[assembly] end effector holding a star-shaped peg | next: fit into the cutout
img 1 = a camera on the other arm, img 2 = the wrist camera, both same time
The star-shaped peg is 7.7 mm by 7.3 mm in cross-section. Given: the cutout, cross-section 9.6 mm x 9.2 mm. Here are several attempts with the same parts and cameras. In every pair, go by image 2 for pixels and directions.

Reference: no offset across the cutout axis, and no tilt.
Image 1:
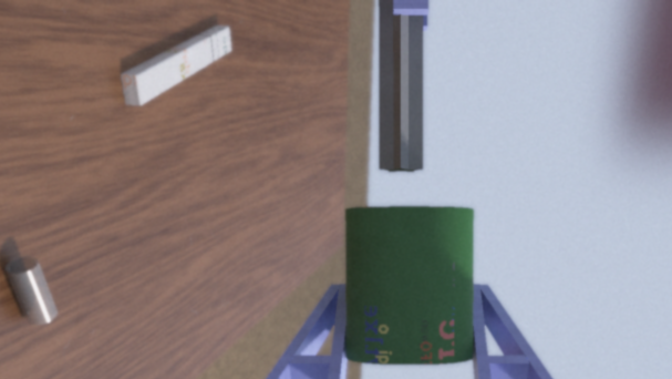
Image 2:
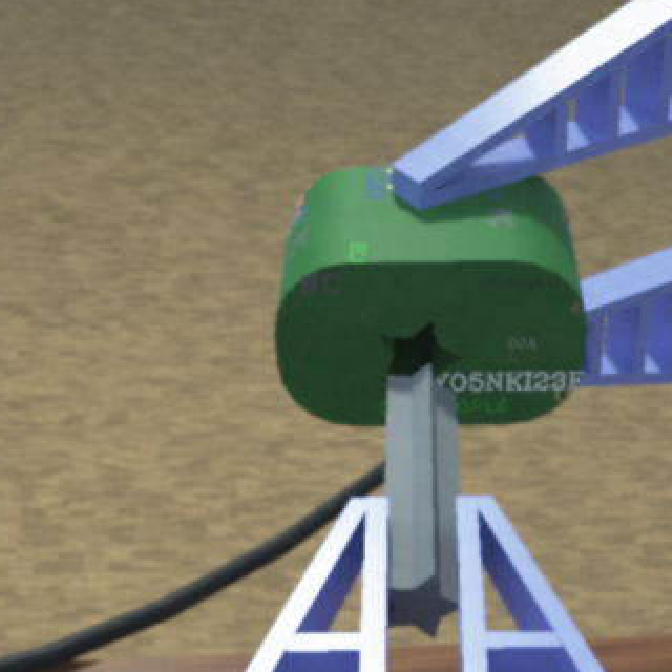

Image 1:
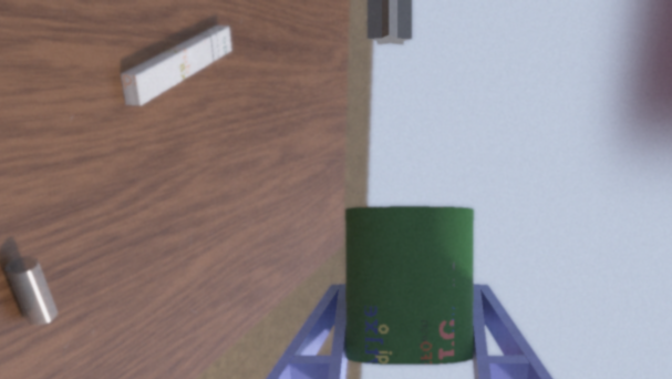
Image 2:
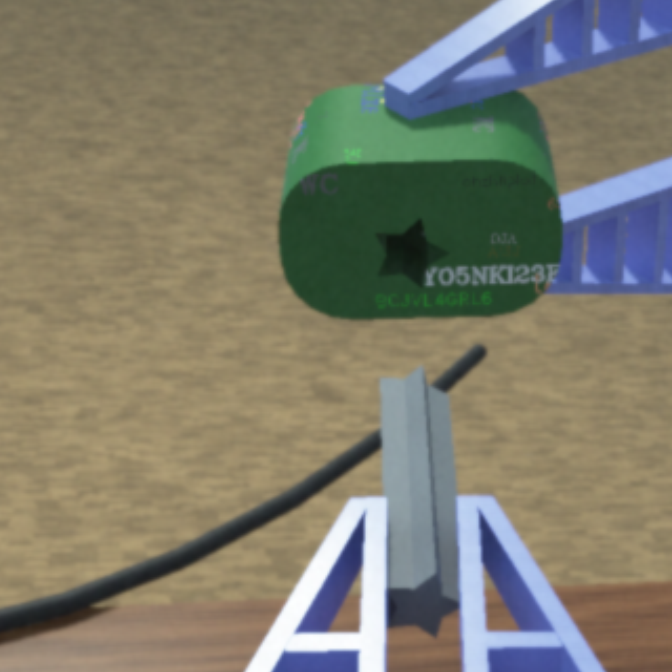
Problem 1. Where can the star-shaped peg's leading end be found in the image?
(411, 395)

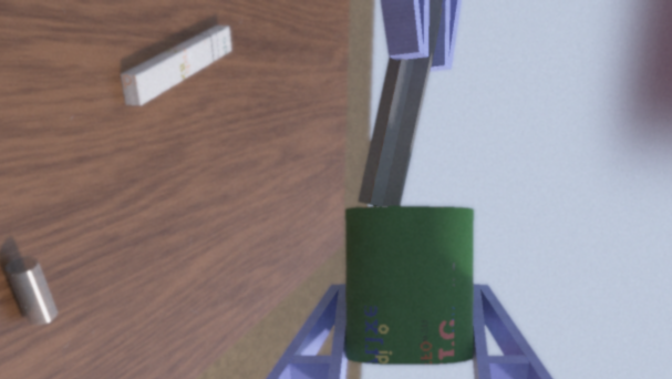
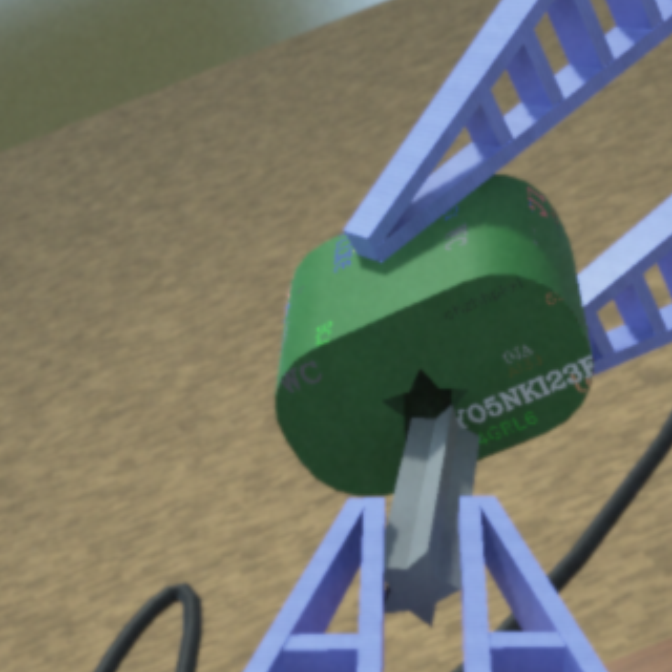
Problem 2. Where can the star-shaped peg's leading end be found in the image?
(442, 437)

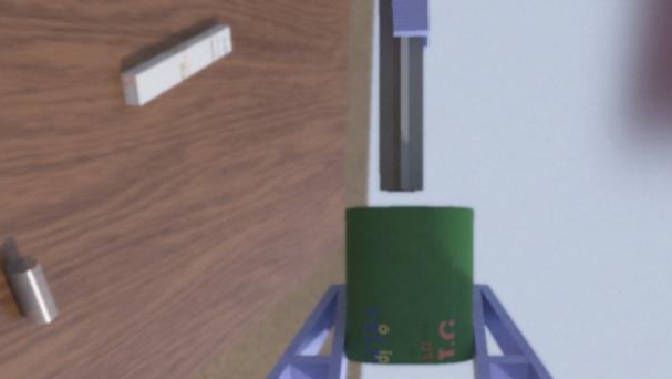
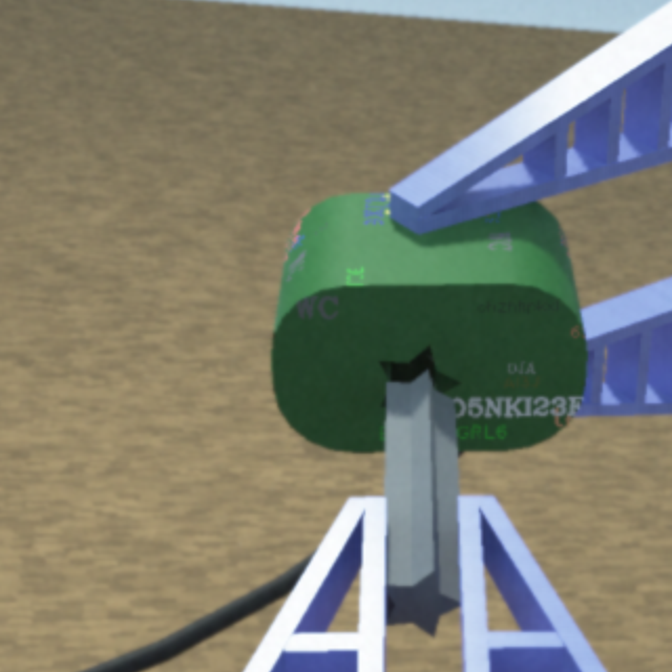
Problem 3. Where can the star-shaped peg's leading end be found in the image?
(417, 400)
